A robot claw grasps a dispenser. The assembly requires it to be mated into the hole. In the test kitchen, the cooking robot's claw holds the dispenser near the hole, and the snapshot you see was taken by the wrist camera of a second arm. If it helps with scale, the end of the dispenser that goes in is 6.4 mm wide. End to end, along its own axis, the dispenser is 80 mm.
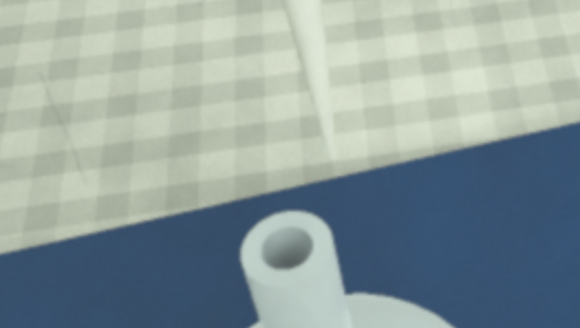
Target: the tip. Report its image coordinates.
(332, 156)

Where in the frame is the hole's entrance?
(287, 248)

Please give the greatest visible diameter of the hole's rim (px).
54 px

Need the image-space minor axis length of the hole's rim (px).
42 px

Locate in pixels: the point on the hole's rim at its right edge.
(312, 241)

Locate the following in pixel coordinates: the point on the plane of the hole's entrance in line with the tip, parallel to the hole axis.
(341, 202)

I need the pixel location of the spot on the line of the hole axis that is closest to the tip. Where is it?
(275, 202)

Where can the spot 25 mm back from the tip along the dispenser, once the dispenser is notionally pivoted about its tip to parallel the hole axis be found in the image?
(307, 32)

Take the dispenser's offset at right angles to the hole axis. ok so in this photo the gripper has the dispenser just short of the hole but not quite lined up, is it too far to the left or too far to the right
too far to the right

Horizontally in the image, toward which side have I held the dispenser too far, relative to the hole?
The right.

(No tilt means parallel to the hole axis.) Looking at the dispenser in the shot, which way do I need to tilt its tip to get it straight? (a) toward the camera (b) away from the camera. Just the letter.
b

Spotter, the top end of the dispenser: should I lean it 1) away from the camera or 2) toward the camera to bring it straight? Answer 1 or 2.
2

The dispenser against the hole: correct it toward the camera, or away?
toward the camera

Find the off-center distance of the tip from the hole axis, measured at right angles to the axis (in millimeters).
10.6 mm
